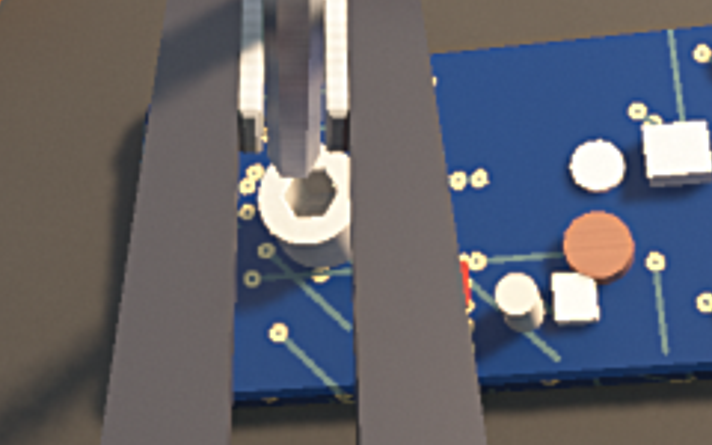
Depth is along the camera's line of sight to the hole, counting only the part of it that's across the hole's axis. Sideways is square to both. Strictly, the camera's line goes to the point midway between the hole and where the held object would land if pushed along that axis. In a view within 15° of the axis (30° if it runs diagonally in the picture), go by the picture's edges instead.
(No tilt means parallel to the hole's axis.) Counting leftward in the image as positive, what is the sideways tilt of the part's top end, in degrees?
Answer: -10°
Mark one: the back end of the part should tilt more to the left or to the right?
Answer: left
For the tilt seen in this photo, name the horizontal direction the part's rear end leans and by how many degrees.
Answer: Right, 10°
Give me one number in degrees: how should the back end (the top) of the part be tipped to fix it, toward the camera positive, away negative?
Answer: -11°
